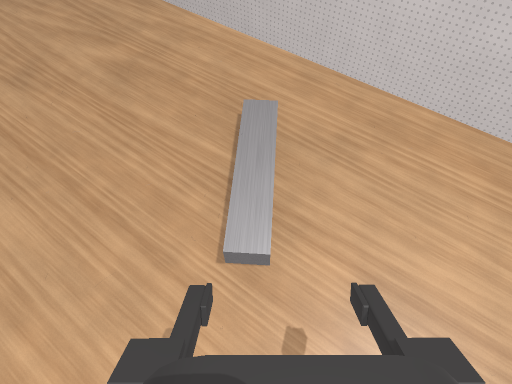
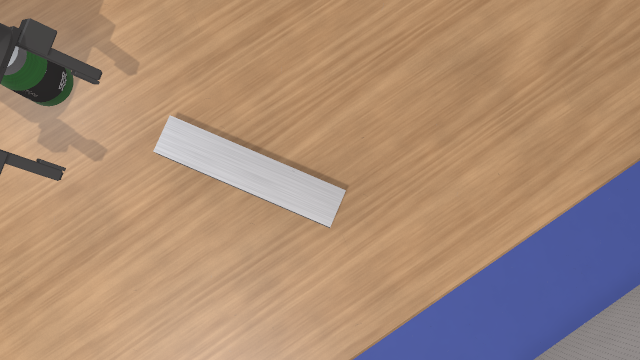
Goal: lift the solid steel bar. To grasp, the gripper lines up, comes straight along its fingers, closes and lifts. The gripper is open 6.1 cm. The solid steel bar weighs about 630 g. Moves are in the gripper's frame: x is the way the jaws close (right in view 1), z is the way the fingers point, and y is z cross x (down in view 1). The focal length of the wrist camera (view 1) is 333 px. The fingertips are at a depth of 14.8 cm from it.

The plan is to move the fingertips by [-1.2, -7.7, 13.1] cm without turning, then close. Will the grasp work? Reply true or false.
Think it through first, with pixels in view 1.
Open fingertips: [216, 106] and [296, 105]
Their height above the table: 4.3 cm
Way in: clear.
Between the pads: nothing. They close 2.8 cm to the side of it.
Answer: false
